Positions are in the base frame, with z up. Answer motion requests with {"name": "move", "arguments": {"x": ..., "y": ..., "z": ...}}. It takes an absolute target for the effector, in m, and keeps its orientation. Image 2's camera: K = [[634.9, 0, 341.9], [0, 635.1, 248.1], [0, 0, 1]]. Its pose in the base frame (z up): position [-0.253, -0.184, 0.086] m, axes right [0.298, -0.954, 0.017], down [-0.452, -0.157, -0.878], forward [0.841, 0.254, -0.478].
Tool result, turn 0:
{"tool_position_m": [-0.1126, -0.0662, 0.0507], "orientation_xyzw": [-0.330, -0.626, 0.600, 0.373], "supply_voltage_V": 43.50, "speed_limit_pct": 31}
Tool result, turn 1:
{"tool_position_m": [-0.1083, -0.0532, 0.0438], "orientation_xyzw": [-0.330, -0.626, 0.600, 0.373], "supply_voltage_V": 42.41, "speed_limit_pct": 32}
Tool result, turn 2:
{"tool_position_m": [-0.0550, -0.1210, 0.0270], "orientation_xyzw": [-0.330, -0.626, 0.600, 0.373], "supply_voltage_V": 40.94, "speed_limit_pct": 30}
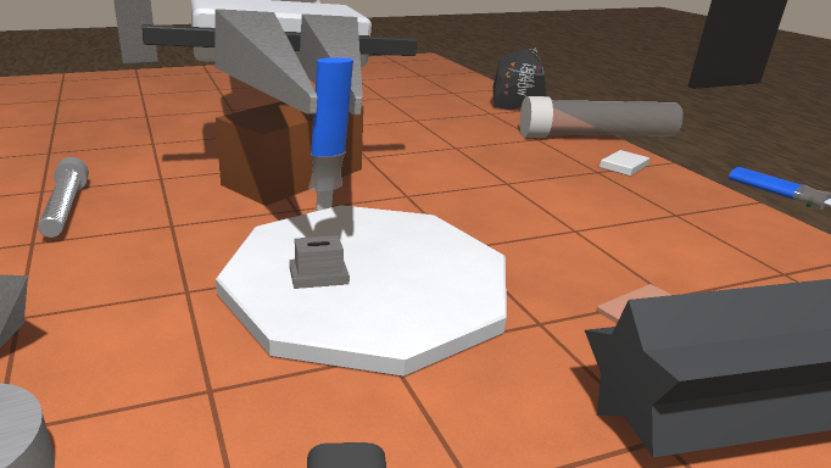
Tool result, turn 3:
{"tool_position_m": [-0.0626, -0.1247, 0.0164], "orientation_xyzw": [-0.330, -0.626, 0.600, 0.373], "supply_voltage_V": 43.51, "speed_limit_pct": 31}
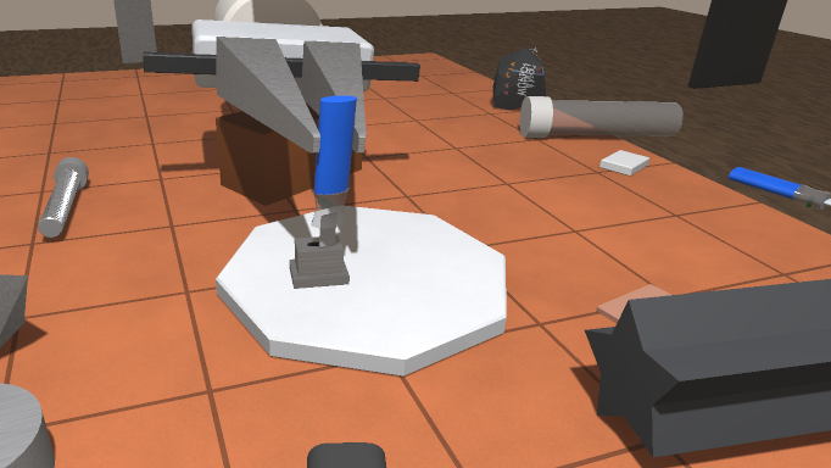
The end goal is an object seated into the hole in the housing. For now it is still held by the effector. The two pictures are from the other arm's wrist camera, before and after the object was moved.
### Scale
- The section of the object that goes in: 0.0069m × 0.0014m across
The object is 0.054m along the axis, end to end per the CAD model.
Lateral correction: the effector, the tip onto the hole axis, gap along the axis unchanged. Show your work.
Now at [-0.0626, -0.1247, 0.0164]
Move by [0.0002, 0.0032, 0.0000]
x: -0.0626 + 0.0002 = -0.0624
y: -0.1247 + 0.0032 = -0.1215
z: 0.0164 + 0.0000 = 0.0164
Answer: {"name": "move", "arguments": {"x": -0.0624, "y": -0.1215, "z": 0.0164}}
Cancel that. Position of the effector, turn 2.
[-0.0550, -0.1210, 0.0270]
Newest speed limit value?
31%
